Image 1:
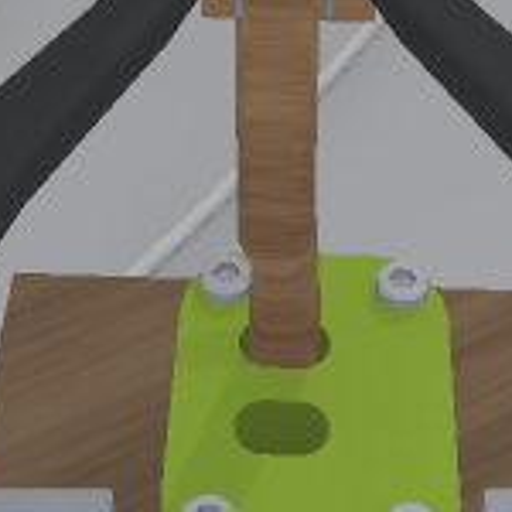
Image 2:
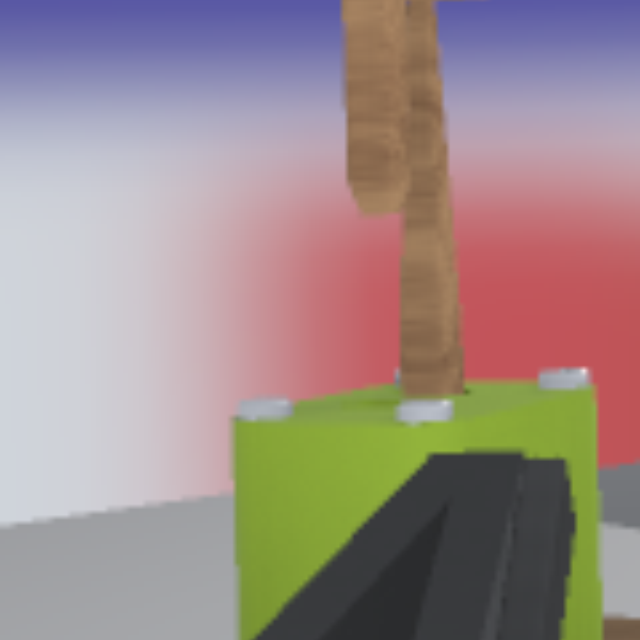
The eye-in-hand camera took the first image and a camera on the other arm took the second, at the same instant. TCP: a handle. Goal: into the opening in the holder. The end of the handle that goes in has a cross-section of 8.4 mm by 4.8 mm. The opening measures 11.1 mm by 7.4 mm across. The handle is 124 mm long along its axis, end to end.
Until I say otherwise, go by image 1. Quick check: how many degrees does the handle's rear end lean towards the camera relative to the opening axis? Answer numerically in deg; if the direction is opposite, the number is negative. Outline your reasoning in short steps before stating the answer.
If it were straight, the handle would be seen about 43° from end-on
It's seen about 43° from end-on
Its rear end leans 43 - 43 = 0°
=> 0
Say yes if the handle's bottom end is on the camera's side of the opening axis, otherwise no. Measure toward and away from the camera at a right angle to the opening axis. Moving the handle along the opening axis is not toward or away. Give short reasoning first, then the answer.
Image 1: leading end at (275, 263), opening at (281, 427)
Image 2: leading end at (380, 214), opening at (381, 403)
Let g be the gap along the axis, d the offset away from image 1's camera, and s the offset to the right in image 1
s ≈ -0.9 mm
In image 1 it looks 16.6 mm out along the axis: 0.62 g + 0.79 d = 16.6
In image 2 it looks 23.6 mm out along the axis: 0.99 g + 0.09 d - 0.06 s = 23.6
Solving: g = 23.6 mm, d = 2.5 mm
=> No
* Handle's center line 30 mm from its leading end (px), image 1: (277, 52)
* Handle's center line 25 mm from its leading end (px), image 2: (374, 14)
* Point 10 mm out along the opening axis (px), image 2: (378, 323)
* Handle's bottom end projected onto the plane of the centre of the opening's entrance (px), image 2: (386, 401)
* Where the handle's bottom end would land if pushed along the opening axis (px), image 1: (274, 407)
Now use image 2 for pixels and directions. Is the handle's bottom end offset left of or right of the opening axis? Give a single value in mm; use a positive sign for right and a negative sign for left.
0.6
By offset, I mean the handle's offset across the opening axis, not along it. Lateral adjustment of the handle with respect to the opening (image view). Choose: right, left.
Left
